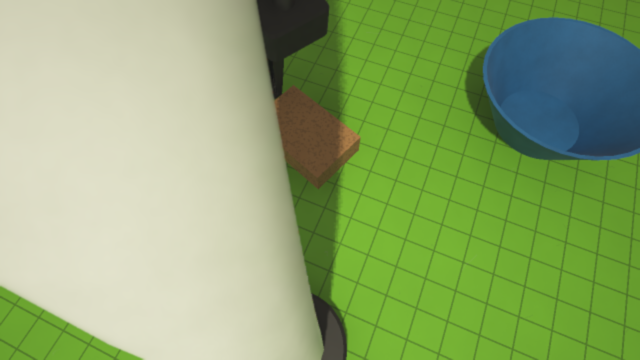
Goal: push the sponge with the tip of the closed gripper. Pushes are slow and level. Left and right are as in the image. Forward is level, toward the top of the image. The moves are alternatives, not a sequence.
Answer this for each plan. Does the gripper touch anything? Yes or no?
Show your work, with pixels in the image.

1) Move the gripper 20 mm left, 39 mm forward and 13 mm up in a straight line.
Path of the gripper's tip: [272, 94] to [254, 59]
Height above the table: 13 mm to 26 mm
Nothing is in the way.
Answer: No

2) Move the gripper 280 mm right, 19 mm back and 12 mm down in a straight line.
Path of the gripper's tip: [272, 94] to [530, 111]
Height above the table: 13 mm to 1 mm
After 9 mm, a finger hits the sponge at [290, 87].
Answer: Yes

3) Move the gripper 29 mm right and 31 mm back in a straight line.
Path of the gripper's tip: [272, 94] to [298, 117]
Height above the table: 13 mm to 13 mm
After 7 mm, a finger hits the sponge at [286, 91].
Answer: Yes
